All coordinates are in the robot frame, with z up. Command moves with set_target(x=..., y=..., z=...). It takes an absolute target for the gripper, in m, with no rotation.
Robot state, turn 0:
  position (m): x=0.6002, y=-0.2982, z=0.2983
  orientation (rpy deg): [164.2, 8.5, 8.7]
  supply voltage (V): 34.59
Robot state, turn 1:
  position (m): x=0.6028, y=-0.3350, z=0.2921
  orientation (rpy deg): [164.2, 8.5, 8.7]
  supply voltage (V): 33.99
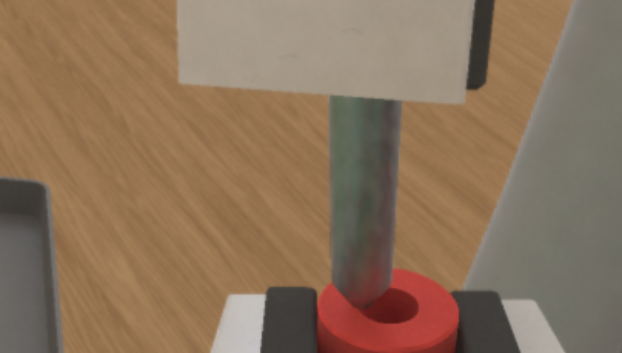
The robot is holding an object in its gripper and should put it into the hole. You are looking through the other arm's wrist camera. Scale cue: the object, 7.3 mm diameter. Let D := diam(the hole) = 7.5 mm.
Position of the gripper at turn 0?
x=0.6002, y=-0.2982, z=0.2983

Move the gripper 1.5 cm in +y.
set_target(x=0.6028, y=-0.3200, z=0.2921)
